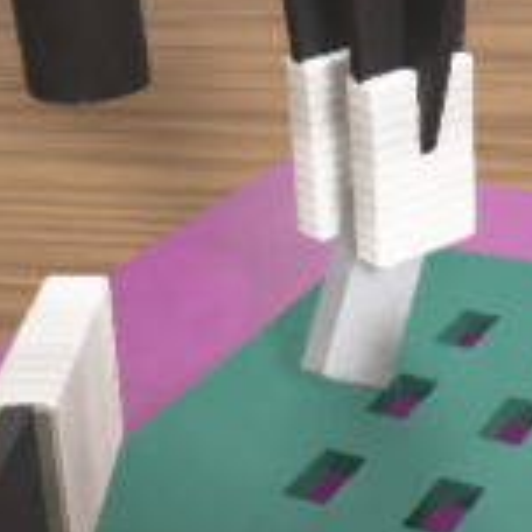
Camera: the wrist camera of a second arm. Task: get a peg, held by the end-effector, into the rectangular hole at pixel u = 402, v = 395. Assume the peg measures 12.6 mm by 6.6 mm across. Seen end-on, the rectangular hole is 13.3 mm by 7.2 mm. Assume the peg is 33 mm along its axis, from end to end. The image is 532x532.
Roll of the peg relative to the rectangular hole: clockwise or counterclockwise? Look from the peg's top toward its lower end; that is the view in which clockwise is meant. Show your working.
Across its lower end, its midline runs from (313, 373) to (372, 387)
Matched to the rectangular hole, that would run from (327, 378) to (358, 383)
So it's rolled about 30° clockwise
Final answer: Clockwise
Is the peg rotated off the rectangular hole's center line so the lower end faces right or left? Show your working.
Lower end at (343, 380)
10 mm back along its center line: (360, 319)
If it were straight, that would be at (339, 324)
The difference has a component of 20.5 px right
At about 6.42 px/mm, that's 20.5 / 6.42 = 3.2 mm
Its top leans asin(3.2 / 10) = 19° that way, so its lower end points left
Final answer: Left
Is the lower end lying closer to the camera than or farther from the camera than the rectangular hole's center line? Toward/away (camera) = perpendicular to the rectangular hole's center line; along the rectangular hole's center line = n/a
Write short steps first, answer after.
Lower end at (343, 380), rectangular hole at (402, 395)
Gap along the axis ≈ 4.9 mm
Pushed straight in, it lands at (345, 407)
Its miss has a component of 8.7 px closer to the camera
Scale that way ≈ 3.17 px/mm
Offset = 8.7 / 3.17 = 2.7 mm
Final answer: Closer
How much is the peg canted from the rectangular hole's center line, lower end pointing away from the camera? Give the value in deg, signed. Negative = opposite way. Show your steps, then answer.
If it were straight, the peg would be seen about 60° from end-on
It's seen about 87° from end-on
Its top leans 87 - 60 = 27° farther from the camera, so its lower end points closer to the camera
Final answer: -27
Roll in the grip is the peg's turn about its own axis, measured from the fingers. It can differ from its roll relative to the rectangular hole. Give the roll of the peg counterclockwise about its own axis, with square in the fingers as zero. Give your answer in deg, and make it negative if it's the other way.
-10
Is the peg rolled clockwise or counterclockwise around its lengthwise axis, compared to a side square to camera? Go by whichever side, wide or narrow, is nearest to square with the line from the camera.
Counterclockwise
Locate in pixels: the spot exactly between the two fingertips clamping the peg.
(385, 233)
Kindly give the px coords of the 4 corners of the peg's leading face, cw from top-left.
(304, 370), (363, 384), (382, 391), (323, 377)
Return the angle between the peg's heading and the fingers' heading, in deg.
32°
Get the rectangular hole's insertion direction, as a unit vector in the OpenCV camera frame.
[0.06, 0.88, 0.48]
